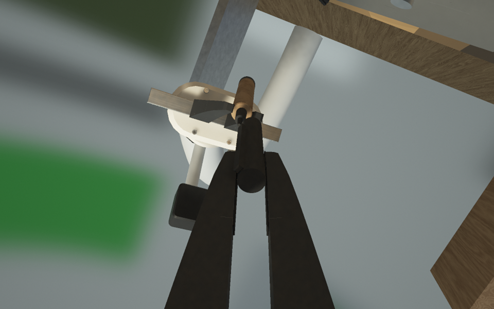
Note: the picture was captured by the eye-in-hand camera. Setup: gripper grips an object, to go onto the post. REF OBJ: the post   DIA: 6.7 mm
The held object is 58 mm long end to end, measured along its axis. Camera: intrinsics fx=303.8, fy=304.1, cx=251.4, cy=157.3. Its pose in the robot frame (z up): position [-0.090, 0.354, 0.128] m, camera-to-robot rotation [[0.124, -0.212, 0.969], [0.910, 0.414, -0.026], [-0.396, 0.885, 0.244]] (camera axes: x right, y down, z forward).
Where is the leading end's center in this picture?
(251, 126)
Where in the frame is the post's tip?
(239, 125)
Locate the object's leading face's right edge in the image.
(261, 127)
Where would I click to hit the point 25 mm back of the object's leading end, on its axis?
(251, 145)
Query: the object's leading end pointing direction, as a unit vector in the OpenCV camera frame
[0.00, -0.44, 0.90]
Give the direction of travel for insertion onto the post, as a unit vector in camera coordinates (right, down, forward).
[0.04, -0.47, 0.88]
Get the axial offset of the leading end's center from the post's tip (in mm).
0.3
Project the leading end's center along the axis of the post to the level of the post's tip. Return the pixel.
(251, 126)
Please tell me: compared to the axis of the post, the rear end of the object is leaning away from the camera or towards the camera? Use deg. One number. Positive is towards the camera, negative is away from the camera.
2
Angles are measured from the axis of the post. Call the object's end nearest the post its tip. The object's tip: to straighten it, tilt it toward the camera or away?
Toward, by 2°.
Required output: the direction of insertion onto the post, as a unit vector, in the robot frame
[0.96, -0.19, -0.21]
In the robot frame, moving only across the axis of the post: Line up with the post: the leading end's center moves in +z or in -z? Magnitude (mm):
2.4 mm +z
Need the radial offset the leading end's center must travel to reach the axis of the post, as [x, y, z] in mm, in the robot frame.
[-0.7, -6.4, 2.4]
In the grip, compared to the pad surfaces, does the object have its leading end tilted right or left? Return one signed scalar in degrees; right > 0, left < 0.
0
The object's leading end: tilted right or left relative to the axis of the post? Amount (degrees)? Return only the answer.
2 degrees left
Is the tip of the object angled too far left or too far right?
Too far left
